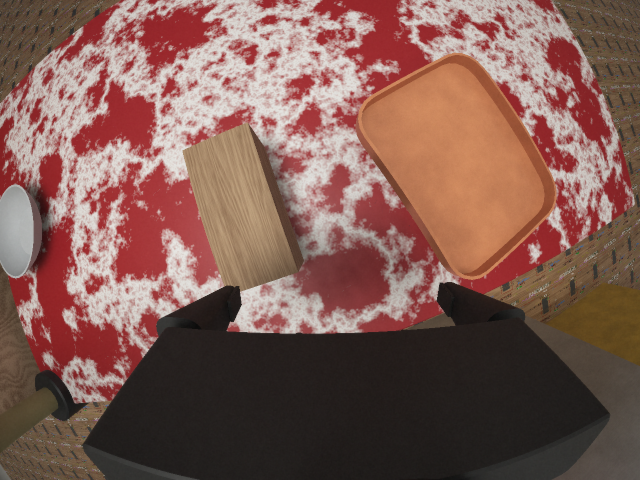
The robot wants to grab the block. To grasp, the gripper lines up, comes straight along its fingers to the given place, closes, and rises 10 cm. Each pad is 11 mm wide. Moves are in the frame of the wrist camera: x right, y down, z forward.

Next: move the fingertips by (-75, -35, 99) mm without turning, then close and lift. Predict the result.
It's held firmly, and lifts cleanly.

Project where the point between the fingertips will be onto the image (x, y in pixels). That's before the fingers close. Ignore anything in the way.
(242, 230)

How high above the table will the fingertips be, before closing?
52 mm
